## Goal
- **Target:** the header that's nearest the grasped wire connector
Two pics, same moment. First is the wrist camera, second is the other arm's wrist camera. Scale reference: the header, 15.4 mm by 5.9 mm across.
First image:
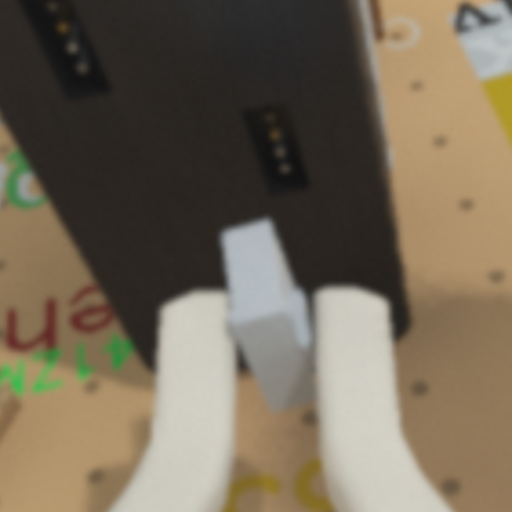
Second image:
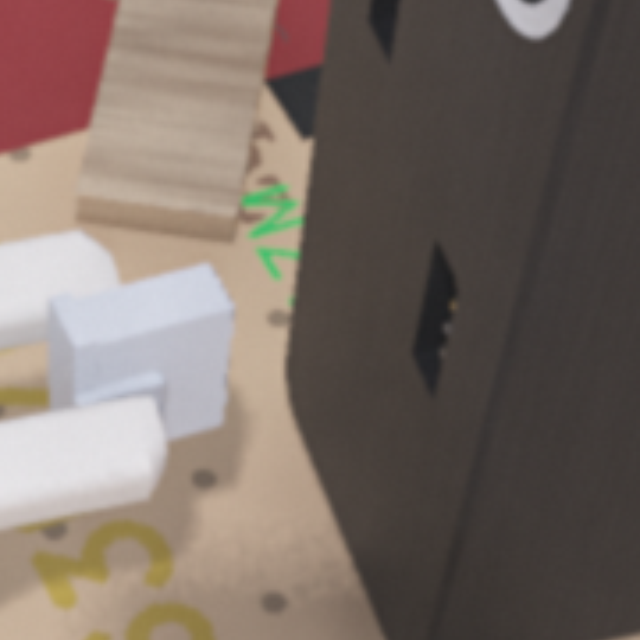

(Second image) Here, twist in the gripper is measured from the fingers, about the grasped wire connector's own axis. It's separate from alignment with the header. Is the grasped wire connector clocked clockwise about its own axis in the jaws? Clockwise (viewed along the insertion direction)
no
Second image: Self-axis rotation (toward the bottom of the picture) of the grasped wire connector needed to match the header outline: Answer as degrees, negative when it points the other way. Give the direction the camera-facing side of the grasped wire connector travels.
2
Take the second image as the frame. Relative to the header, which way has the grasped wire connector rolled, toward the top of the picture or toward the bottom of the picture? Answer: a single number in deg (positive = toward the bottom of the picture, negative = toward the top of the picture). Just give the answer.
-2
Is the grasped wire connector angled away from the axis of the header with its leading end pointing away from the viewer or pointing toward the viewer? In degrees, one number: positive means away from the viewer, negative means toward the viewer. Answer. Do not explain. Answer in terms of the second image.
5
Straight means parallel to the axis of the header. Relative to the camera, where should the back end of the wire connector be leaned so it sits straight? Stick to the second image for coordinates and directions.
Away from the camera
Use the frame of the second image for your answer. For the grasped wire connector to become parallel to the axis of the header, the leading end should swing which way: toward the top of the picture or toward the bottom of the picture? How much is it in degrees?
down, 4 degrees
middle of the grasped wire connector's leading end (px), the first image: (262, 267)
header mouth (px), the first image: (277, 151)
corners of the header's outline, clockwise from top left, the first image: (241, 110), (286, 101), (311, 188), (269, 196)
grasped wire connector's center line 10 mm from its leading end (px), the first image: (273, 331)
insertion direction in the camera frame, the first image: [-0.03, -0.77, 0.63]
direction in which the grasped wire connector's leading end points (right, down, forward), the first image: [-0.13, -0.74, 0.66]
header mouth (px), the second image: (434, 321)
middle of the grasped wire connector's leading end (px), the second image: (217, 345)
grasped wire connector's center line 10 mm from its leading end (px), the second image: (112, 374)
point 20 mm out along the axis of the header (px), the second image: (222, 364)
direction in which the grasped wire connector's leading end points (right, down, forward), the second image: [0.92, -0.30, 0.26]
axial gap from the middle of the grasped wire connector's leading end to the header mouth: 19.6 mm
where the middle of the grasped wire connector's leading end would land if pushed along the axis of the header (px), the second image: (425, 303)
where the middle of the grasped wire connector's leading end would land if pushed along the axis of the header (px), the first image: (260, 156)
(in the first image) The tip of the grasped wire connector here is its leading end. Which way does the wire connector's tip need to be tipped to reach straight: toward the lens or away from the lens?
Toward the lens, by 3°.
